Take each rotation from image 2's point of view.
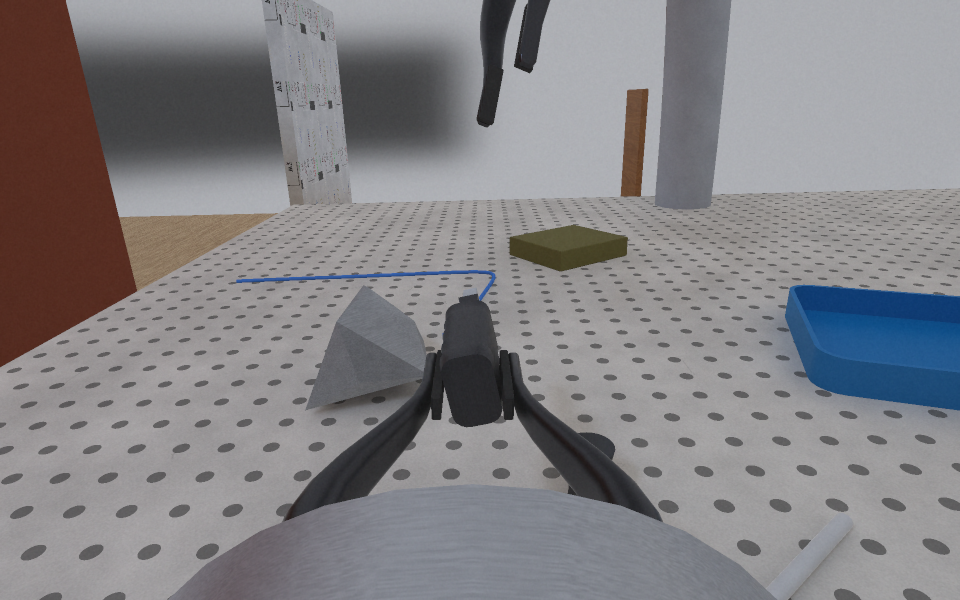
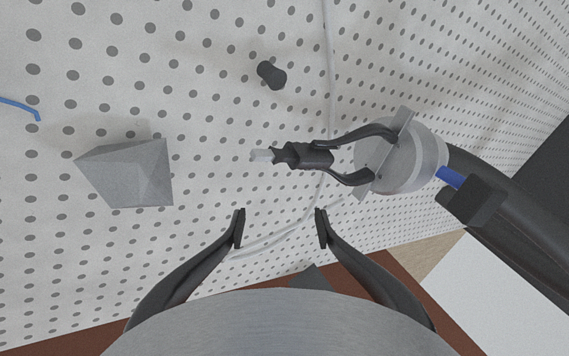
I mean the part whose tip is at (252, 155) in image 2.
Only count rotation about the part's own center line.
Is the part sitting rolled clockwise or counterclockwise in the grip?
clockwise

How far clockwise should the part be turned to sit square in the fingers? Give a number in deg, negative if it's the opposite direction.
-12
